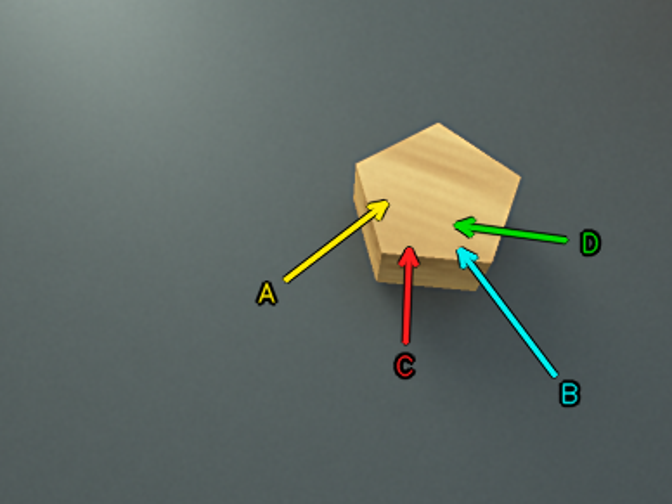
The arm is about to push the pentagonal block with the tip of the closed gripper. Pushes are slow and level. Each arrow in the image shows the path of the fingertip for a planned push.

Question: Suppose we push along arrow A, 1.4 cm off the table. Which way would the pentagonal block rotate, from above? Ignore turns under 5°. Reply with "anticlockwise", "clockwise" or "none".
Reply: clockwise

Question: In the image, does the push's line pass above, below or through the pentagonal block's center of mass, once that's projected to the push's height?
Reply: Above it

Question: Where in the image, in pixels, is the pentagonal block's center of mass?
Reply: (431, 210)

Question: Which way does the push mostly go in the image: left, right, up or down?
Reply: right
